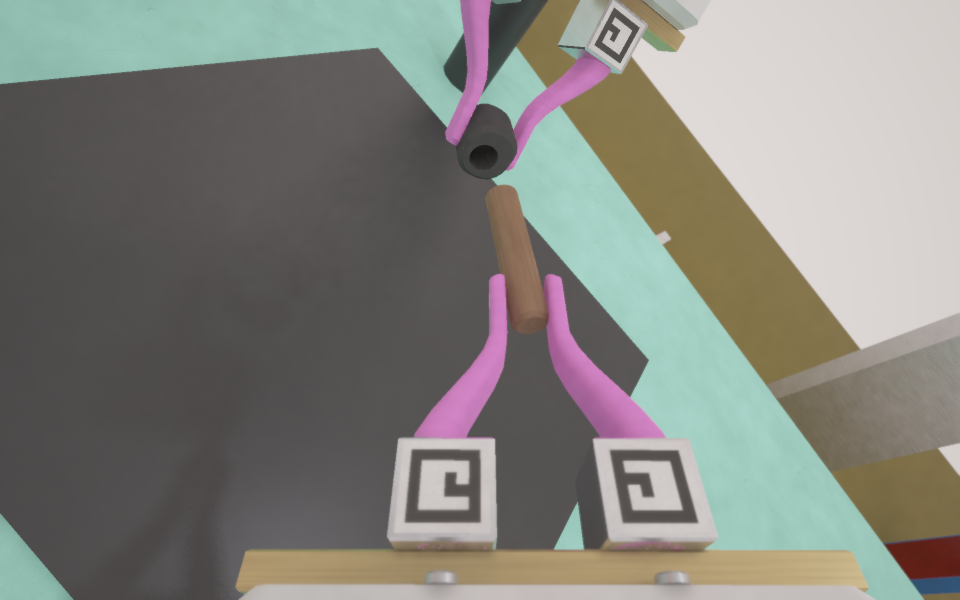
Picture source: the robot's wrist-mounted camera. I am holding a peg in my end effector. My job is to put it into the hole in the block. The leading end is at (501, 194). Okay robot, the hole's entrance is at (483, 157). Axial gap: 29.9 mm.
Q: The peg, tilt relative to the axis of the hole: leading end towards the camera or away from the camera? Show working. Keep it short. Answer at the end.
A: If it were straight, the peg would be seen about 38° from end-on
It's seen about 43° from end-on
Its tail end leans 43 - 38 = 5° away from the camera, so its leading end points towards the camera
So: towards
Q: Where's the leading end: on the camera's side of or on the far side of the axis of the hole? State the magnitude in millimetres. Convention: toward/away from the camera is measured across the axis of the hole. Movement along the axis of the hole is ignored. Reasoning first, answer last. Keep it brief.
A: Leading end at (501, 194), hole at (483, 157)
Gap along the axis ≈ 29.9 mm
Pushed straight in, it lands at (488, 139)
Its miss has a component of 16.4 px towards the camera
Scale that way ≈ 2.6 px/mm
Offset = 16.4 / 2.6 = 6.3 mm
So: 6.3 mm to the camera's side
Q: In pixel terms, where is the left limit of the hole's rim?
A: (469, 161)
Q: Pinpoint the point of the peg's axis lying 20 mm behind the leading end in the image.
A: (512, 245)
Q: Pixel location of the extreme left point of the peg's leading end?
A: (488, 197)
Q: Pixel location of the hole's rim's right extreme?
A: (497, 154)
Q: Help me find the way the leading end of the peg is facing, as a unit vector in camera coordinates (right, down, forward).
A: [-0.13, -0.81, 0.57]
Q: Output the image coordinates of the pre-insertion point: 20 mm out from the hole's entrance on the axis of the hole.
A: (490, 193)
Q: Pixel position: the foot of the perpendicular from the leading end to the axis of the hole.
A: (495, 213)
